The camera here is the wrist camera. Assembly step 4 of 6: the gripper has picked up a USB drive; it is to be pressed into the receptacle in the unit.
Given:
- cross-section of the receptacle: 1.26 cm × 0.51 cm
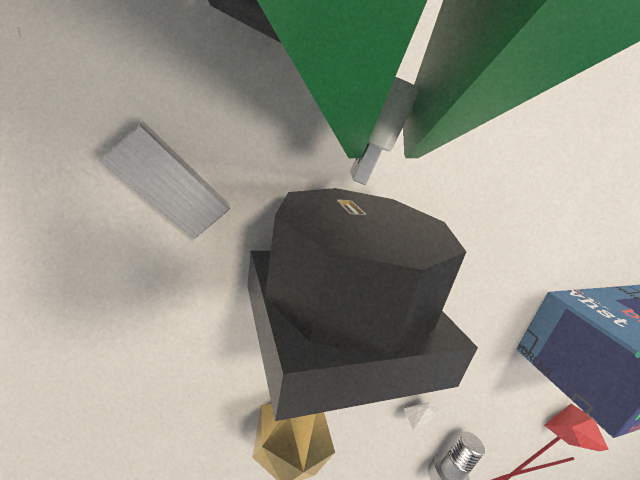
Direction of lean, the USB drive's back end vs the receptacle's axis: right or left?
Right

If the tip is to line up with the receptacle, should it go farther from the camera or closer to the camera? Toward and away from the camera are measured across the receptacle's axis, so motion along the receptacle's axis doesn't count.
Farther

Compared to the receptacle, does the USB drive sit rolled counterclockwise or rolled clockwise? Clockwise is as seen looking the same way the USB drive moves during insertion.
Clockwise

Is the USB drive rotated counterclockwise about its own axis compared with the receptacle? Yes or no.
No

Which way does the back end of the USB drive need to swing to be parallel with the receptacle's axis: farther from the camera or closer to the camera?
Closer

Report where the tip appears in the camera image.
(357, 178)

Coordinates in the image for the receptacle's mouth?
(350, 206)

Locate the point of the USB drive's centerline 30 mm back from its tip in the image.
(400, 83)

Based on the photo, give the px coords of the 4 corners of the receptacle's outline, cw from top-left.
(337, 200), (350, 200), (364, 214), (351, 213)

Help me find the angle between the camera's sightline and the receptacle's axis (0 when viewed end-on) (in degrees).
71.6 degrees

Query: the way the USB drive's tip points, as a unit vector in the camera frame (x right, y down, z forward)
[-0.38, 0.84, 0.38]

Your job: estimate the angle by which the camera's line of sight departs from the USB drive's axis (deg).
79.6 degrees

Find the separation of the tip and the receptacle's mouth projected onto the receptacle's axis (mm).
12 mm

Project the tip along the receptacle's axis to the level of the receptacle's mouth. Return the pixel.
(349, 211)
